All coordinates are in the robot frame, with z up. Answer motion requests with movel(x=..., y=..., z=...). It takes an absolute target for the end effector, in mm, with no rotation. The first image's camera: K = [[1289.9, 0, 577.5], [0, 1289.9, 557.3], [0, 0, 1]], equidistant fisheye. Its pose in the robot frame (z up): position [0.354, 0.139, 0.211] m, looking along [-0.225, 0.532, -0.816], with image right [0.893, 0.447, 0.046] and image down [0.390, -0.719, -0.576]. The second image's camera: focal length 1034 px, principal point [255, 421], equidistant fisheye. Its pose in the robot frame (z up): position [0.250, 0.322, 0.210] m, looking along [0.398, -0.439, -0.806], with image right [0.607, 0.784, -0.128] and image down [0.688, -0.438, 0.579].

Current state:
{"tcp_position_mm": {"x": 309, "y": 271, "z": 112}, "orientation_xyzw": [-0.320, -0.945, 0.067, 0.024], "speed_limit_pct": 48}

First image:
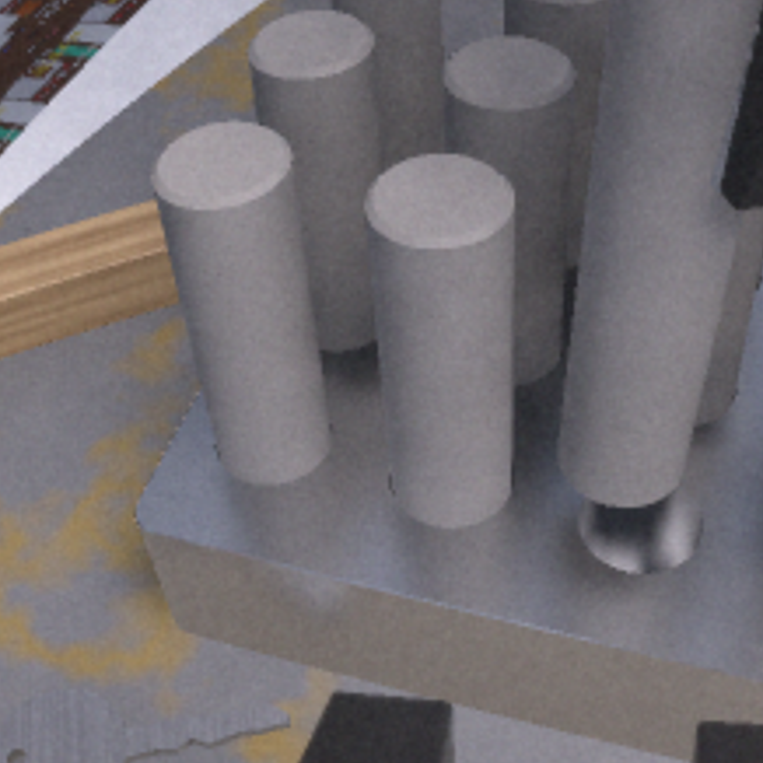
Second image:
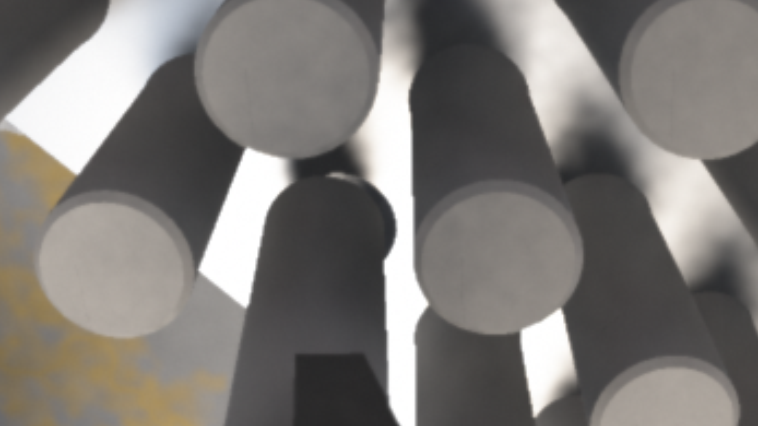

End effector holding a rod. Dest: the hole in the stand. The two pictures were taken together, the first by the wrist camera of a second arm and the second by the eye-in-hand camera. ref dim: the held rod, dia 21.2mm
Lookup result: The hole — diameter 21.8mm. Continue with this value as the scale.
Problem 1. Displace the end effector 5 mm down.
movel(x=309, y=271, z=107)
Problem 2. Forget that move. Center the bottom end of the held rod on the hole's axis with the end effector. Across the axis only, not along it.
movel(x=314, y=270, z=112)
